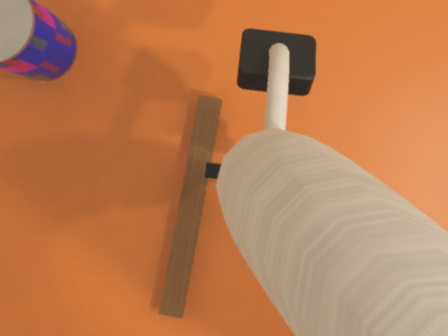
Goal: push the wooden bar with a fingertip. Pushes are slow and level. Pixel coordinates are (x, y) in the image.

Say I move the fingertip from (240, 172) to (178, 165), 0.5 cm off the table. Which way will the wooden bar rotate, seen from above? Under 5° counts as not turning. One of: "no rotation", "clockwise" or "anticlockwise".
anticlockwise
